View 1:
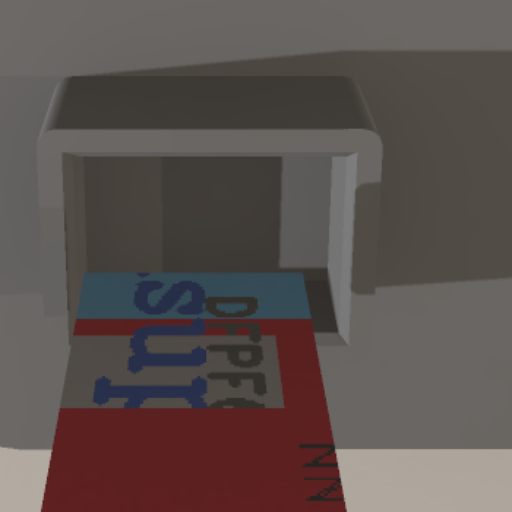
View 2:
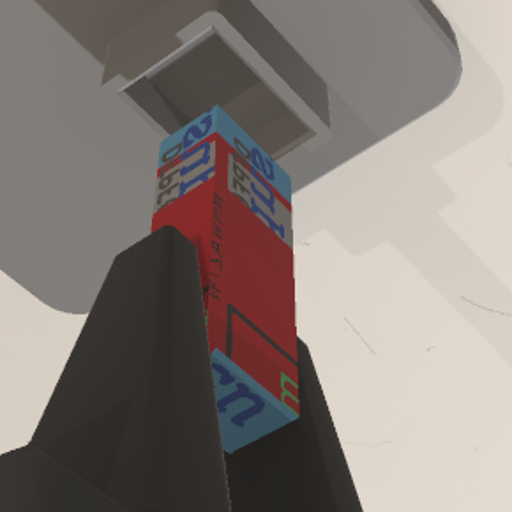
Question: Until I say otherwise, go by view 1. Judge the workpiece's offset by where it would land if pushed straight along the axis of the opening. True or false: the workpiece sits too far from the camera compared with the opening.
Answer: True

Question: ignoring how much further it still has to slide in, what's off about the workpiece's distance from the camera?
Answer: it's too far

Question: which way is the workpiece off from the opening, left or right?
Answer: left

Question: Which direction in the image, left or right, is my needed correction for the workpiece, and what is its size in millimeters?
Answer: Right, 1.3 mm
